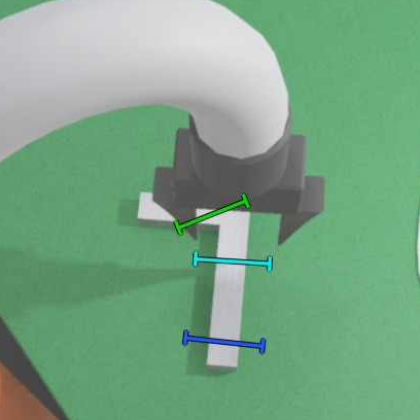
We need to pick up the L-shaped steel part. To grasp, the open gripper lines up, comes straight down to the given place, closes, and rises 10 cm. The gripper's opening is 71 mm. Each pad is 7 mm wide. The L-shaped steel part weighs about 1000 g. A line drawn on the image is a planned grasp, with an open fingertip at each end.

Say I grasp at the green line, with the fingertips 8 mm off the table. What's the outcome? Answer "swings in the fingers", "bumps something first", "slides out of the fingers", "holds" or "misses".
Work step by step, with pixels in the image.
Open fingertips: (178, 227) and (245, 200)
Way in: a finger hits the L-shaped steel part at (176, 221).
Answer: bumps something first
